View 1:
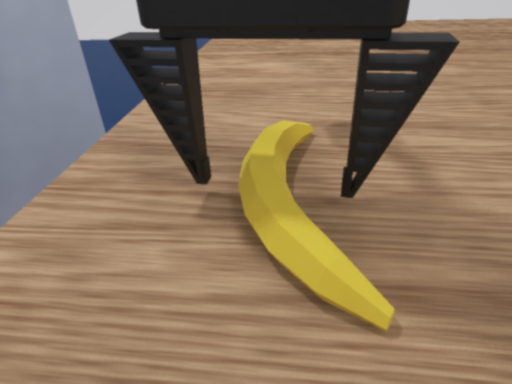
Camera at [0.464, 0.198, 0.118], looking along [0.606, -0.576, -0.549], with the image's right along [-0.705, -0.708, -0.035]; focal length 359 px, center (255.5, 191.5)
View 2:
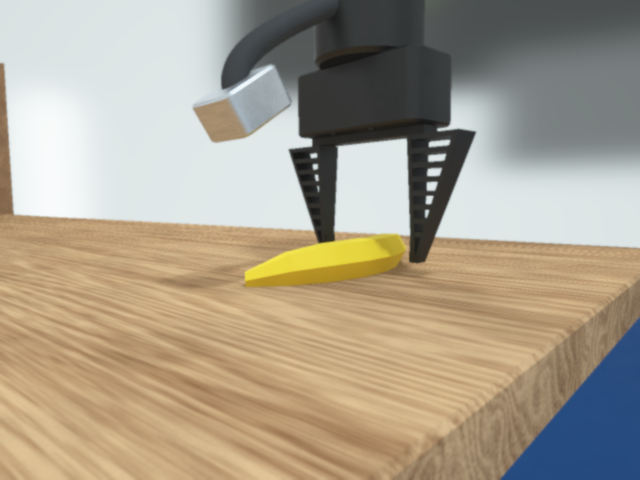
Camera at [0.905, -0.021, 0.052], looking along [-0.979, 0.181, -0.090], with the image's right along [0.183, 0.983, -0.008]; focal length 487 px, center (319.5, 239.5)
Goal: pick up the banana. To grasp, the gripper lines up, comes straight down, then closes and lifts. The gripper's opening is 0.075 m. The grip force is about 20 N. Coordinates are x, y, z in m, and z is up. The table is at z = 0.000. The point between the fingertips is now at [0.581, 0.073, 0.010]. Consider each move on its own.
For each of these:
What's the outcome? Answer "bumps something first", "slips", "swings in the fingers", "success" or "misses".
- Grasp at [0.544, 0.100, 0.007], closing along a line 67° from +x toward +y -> success
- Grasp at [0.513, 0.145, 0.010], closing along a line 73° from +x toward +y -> bumps something first
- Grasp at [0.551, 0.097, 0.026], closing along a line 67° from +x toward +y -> misses
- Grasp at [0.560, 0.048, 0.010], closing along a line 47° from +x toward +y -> bumps something first
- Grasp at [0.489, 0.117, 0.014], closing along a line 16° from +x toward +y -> misses
